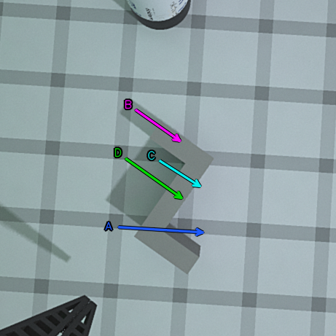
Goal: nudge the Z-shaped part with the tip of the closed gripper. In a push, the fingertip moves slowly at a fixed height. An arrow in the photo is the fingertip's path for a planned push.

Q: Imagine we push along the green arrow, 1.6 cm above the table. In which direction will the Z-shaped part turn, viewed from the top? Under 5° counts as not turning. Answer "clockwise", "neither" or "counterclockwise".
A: neither
